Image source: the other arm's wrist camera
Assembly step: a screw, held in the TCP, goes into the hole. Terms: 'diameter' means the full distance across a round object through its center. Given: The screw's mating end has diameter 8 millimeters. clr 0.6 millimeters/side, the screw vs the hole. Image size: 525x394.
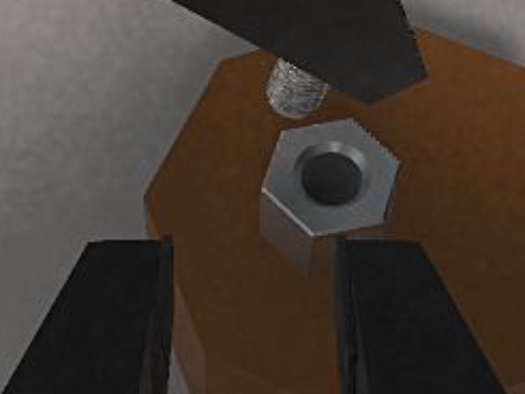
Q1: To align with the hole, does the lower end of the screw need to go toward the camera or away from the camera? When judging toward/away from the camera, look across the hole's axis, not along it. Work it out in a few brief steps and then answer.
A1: Tip at (293, 93), hole at (332, 174)
Gap along the axis ≈ 12.4 mm
Pushed straight in, it lands at (289, 140)
Its miss has a component of 29.1 px away from the camera
Scale that way ≈ 5.78 px/mm
Offset = 29.1 / 5.78 = 5.0 mm
Final answer: toward
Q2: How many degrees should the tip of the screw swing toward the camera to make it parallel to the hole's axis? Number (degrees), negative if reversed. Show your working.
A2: Tip at (293, 93)
10 mm back along its center line: (306, 67)
If it were straight, that would be at (296, 51)
The difference has a component of 13.4 px toward the camera
At about 6.09 px/mm, that's 13.4 / 6.09 = 2.2 mm
Its tail end leans asin(2.2 / 10) = 13° that way, so its tip points away from the camera
Final answer: 13
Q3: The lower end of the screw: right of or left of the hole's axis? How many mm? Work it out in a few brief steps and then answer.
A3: Tip at (293, 93), hole at (332, 174)
Gap along the axis ≈ 12.4 mm
Pushed straight in, it lands at (289, 140)
Its miss has a component of 45.5 px left
Scale that way ≈ 6.8 px/mm
Offset = 45.5 / 6.8 = 6.7 mm
Final answer: left, 6.7 mm
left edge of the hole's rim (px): (301, 171)
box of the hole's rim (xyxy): [301, 148, 363, 201]
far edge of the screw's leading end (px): (297, 68)
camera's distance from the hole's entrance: 21.3 cm
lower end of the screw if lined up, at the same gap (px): (338, 128)
